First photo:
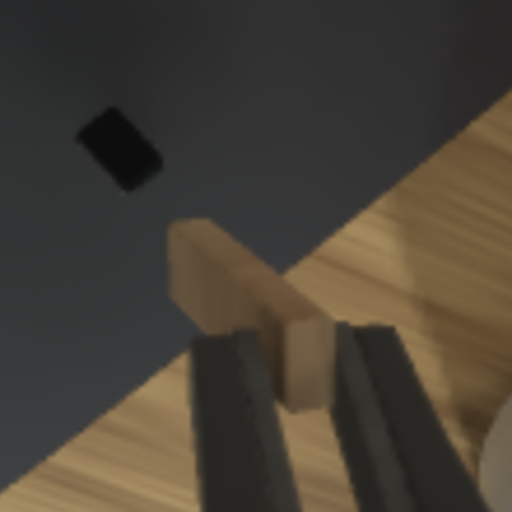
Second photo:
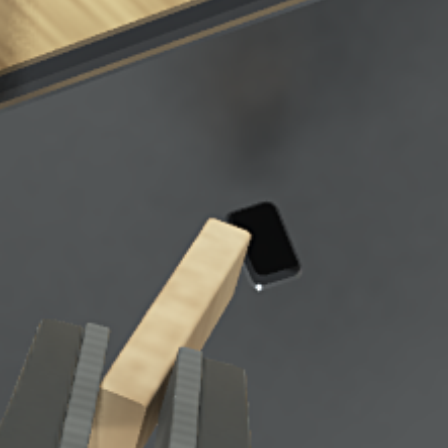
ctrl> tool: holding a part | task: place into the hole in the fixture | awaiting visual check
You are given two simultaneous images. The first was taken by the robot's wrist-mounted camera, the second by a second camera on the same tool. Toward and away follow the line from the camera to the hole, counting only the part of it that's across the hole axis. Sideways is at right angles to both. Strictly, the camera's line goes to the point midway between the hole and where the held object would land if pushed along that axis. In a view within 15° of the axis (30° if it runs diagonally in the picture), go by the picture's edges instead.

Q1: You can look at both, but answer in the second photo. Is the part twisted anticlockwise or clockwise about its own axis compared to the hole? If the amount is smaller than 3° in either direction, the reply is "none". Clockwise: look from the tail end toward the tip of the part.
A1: clockwise
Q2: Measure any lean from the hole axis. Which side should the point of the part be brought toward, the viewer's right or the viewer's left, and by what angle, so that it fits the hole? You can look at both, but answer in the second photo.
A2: The viewer's left, 9.4°
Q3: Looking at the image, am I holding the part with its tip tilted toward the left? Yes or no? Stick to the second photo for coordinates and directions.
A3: No
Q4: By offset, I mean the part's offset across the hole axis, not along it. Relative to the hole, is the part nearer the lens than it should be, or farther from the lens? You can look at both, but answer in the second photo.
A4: Nearer
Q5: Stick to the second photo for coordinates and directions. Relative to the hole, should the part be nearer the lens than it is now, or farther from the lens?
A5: Farther
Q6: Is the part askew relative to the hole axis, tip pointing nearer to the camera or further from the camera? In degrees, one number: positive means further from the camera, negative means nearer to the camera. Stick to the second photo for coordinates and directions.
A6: -6.2
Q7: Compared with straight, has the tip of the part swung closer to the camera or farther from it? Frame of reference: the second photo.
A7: closer
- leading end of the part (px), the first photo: (190, 259)
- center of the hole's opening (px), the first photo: (120, 151)
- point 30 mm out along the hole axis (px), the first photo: (166, 263)
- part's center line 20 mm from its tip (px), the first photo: (260, 321)
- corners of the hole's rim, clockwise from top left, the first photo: (73, 137), (114, 104), (167, 164), (127, 197)
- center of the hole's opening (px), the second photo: (263, 246)
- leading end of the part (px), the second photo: (220, 258)
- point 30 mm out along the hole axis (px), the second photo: (234, 376)
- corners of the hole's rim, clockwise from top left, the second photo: (224, 216), (272, 201), (302, 274), (254, 289)
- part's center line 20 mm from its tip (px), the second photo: (156, 361)
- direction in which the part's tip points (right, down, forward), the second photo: [0.33, -0.48, 0.81]
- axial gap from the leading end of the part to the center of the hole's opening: 17.6 mm
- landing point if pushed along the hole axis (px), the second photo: (238, 191)
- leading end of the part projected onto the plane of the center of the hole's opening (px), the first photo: (161, 194)
